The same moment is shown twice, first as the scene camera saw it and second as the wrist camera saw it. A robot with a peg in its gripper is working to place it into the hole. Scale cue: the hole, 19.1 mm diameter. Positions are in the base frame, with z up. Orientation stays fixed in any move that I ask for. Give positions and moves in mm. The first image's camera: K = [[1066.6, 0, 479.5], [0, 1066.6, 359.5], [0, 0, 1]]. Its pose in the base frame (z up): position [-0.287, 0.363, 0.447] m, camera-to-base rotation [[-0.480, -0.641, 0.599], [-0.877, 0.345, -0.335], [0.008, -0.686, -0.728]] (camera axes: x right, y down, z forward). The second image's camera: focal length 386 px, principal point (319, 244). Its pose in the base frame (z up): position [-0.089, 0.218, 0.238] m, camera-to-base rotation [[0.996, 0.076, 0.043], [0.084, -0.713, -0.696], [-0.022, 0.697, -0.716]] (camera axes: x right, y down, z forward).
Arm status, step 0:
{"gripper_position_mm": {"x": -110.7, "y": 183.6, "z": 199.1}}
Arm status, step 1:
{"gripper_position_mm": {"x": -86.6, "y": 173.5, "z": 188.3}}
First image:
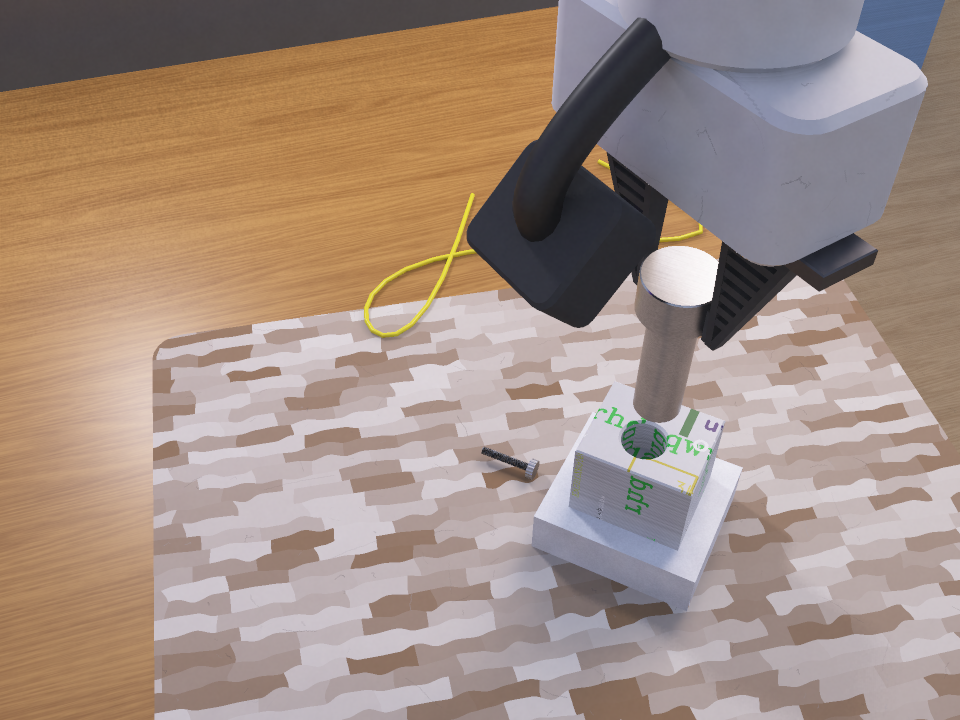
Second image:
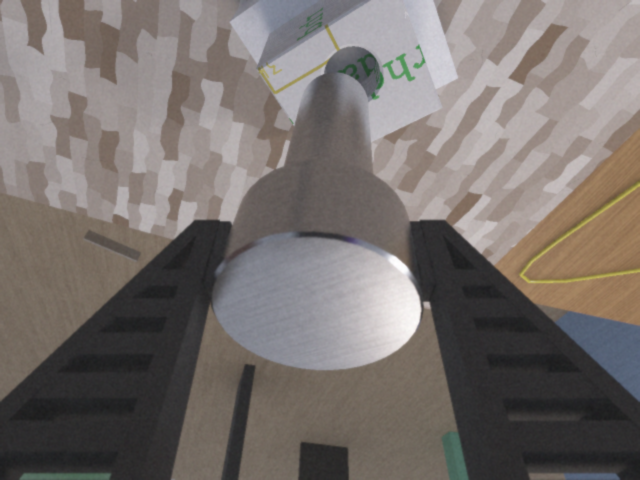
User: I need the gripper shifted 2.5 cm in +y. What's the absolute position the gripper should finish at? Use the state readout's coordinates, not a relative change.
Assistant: {"x": -86.6, "y": 198.5, "z": 188.3}
